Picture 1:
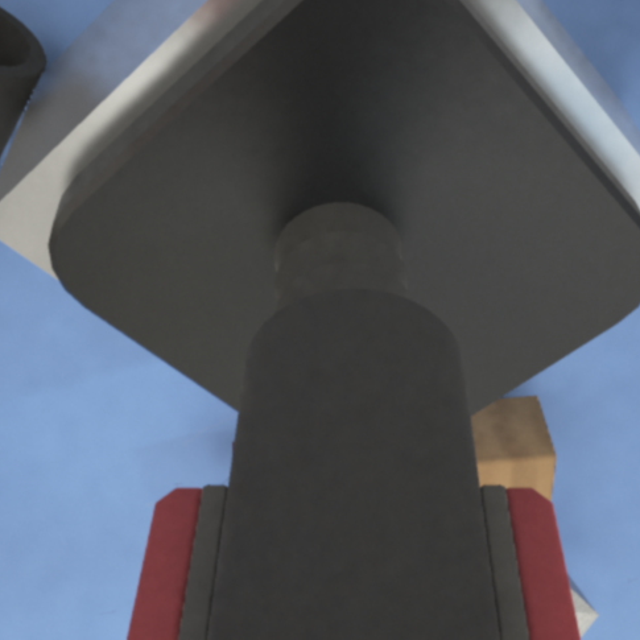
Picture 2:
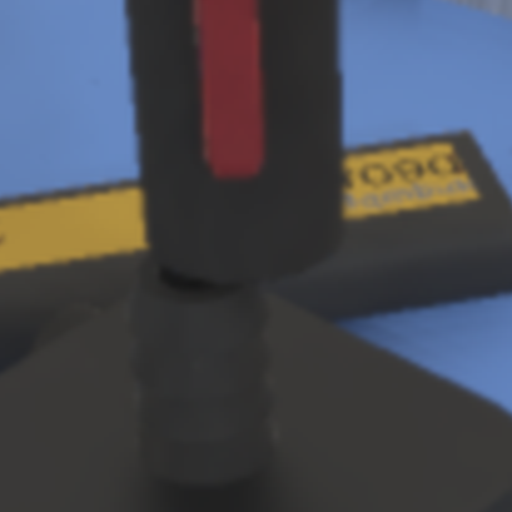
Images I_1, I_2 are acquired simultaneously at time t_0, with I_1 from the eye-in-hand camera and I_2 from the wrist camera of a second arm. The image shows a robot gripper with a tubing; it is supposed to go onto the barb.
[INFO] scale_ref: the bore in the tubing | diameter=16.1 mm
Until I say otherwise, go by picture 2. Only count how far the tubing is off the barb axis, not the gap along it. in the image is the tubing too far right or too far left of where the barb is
too far right
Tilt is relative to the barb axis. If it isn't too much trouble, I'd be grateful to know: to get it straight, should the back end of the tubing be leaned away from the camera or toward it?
Toward
